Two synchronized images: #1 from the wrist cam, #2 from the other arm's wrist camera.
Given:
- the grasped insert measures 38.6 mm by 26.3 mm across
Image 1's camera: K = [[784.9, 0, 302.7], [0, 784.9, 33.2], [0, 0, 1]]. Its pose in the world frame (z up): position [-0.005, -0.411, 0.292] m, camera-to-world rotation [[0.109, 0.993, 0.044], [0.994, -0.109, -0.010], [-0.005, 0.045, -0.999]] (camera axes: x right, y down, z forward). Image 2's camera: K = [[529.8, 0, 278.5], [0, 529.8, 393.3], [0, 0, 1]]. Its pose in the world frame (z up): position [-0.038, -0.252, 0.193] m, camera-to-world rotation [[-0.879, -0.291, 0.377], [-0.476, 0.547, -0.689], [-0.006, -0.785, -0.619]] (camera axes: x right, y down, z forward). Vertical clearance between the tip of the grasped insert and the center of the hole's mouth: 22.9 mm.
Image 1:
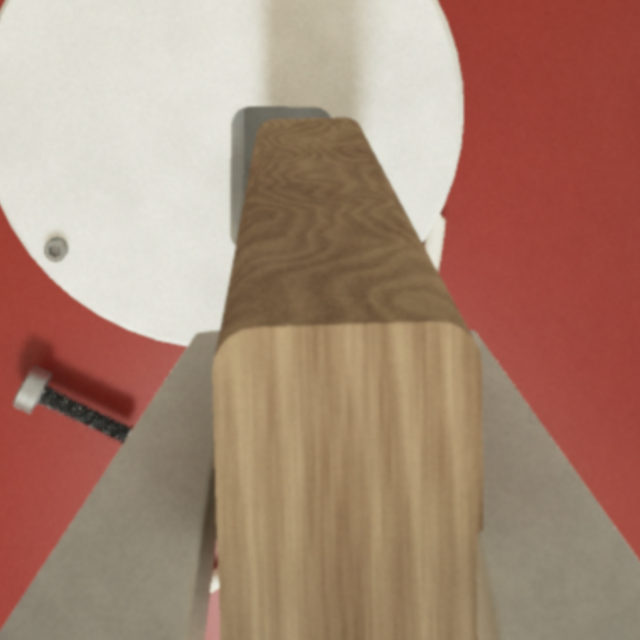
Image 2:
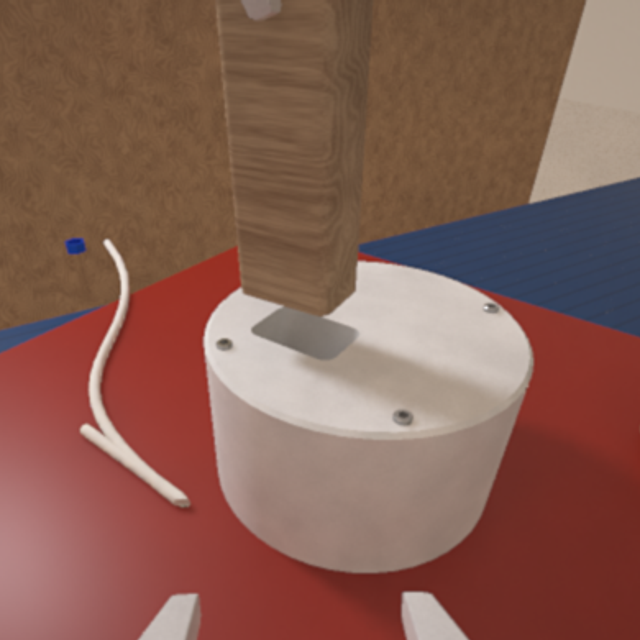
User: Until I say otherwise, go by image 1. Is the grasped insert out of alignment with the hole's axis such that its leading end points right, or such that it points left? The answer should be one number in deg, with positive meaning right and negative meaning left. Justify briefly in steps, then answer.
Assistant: Leading end at [310, 195]
50 mm back along its center line: [319, 268]
If it were straight, that would be at [312, 263]
The difference has a component of 7.7 px right
At about 5.45 px/mm, that's 7.7 / 5.45 = 1.4 mm
Its rear end leans asin(1.4 / 50) = 2° that way, so its leading end points left
Answer: -2

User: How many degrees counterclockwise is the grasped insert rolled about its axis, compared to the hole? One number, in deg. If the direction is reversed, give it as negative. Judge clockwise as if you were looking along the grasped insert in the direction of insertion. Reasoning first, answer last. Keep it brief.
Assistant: Across its leading end, its midline runs from [257, 196] to [364, 193]
Matched to the hole, that would run from [257, 194] to [364, 195]
So it's rolled about 2° counterclockwise
Answer: 2

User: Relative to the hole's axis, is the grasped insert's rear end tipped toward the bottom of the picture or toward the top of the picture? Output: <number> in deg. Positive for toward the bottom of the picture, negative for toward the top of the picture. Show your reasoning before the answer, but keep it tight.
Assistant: Leading end at [310, 195]
50 mm back along its center line: [319, 268]
If it were straight, that would be at [312, 263]
The difference has a component of 5.0 px toward the bottom of the picture
At about 5.37 px/mm, that's 5.0 / 5.37 = 0.9 mm
Its rear end leans asin(0.9 / 50) = 1° that way, so its leading end points toward the top of the picture
Answer: 1

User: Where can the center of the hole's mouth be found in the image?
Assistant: [281, 179]

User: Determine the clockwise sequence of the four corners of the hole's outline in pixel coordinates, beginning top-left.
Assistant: [230, 105], [334, 107], [332, 253], [229, 251]

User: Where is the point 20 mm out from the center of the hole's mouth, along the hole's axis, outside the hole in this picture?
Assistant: [279, 198]

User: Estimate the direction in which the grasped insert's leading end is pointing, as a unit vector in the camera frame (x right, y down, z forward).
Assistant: [-0.02, -0.06, 1.00]

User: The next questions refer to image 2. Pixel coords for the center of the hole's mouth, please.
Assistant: [305, 331]

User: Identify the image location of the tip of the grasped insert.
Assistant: [298, 290]

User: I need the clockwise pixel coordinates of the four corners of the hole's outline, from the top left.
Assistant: [245, 331], [284, 304], [364, 331], [329, 363]

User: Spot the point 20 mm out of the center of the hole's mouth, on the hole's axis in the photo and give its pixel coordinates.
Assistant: [306, 287]

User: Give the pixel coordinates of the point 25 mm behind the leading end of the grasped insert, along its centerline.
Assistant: [297, 225]

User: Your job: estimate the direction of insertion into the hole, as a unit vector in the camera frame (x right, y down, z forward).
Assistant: [0.01, 0.79, 0.62]

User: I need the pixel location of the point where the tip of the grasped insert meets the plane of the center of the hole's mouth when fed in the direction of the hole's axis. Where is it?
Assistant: [297, 341]

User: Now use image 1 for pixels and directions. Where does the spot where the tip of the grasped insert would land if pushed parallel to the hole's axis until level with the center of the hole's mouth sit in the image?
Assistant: [310, 174]

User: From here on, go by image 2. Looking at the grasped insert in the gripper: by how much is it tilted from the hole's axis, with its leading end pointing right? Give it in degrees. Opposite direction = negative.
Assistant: 2

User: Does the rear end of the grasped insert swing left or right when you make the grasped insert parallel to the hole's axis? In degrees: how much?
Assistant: 2 deg right

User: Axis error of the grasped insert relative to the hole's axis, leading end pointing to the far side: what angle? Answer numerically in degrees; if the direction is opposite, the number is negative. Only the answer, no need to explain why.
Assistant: 1
